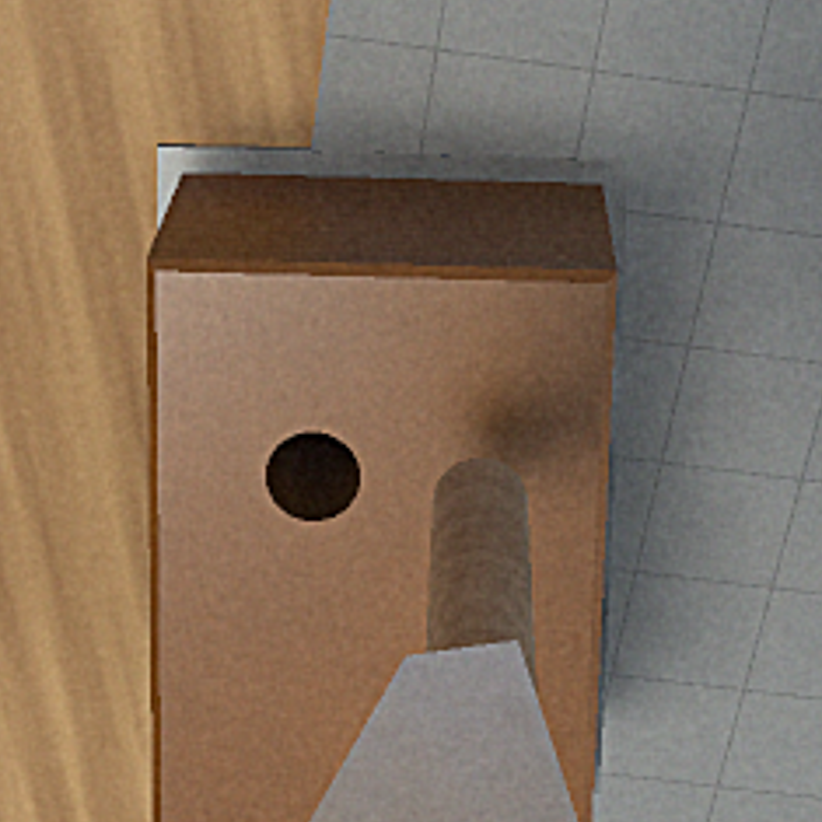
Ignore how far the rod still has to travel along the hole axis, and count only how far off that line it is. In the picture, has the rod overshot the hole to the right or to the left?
It has overshot to the right.
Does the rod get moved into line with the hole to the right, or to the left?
left
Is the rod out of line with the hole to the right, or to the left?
right
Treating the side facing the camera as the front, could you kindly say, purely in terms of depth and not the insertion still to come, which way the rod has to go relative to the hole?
Toward the back
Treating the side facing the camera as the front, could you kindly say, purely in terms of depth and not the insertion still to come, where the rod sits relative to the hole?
In front of it
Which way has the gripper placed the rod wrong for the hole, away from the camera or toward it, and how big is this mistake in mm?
Toward the camera, 3.8 mm.
